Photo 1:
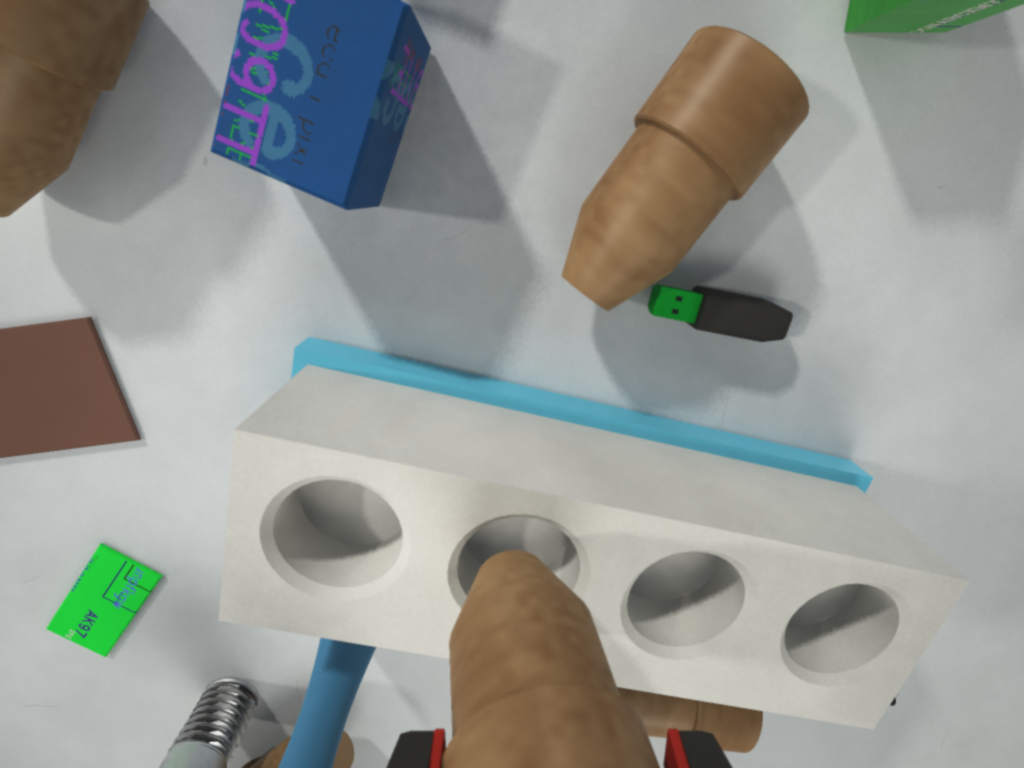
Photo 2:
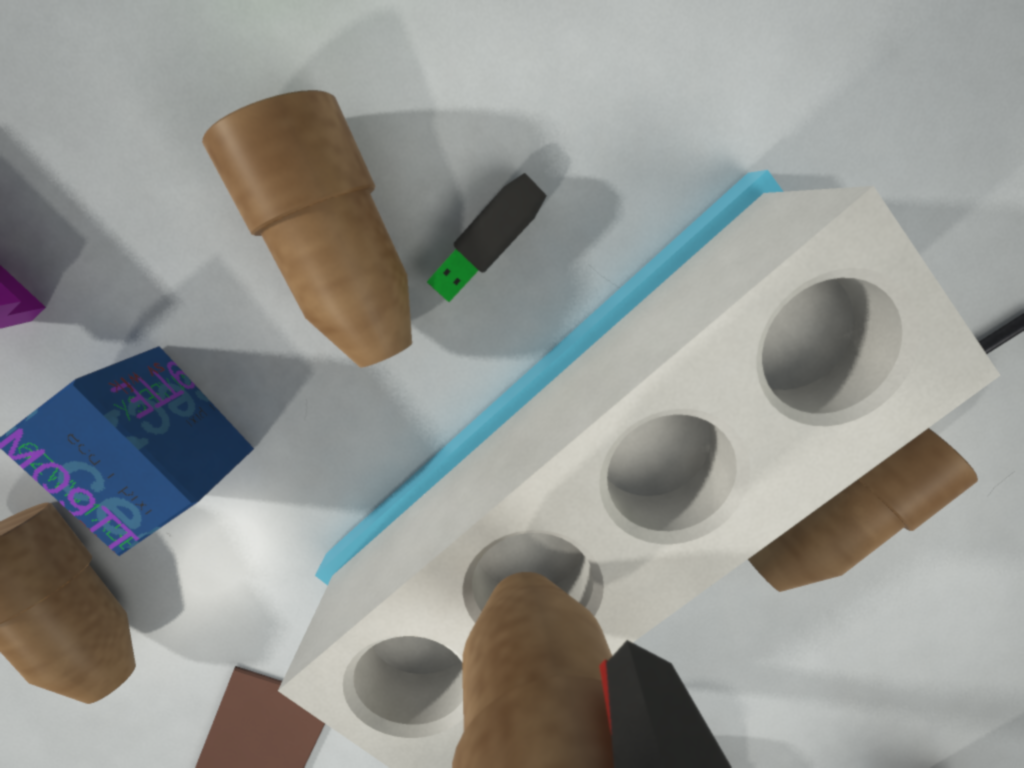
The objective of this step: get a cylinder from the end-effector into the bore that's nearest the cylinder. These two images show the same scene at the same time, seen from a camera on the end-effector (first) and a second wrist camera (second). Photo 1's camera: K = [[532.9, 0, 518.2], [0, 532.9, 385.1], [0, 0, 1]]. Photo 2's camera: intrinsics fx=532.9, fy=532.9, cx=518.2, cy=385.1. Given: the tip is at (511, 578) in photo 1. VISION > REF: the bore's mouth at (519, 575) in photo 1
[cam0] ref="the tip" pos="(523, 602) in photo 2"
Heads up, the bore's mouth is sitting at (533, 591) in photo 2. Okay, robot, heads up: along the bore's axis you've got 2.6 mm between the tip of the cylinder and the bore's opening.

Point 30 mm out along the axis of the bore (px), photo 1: (524, 695)
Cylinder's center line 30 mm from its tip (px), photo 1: (535, 705)
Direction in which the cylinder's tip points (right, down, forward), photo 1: [-0.15, -0.37, 0.92]
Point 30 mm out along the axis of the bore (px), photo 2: (542, 710)
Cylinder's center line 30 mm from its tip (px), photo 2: (546, 715)
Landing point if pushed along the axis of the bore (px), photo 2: (523, 594)
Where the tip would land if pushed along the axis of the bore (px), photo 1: (510, 570)
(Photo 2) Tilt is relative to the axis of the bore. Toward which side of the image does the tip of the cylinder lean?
Left
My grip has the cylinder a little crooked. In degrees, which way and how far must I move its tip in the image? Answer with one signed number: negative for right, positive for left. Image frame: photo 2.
-6°
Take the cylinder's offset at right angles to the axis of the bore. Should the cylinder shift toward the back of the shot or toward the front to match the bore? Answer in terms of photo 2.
Toward the front
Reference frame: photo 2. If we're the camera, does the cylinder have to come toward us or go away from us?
toward us
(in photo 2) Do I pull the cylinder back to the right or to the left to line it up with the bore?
right
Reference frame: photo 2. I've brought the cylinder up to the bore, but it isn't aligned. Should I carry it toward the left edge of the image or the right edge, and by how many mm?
The right edge, 2.2 mm
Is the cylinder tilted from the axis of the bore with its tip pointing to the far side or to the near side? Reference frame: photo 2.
Far side
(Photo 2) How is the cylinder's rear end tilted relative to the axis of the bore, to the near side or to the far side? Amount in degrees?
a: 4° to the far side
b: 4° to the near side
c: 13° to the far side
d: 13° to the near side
b
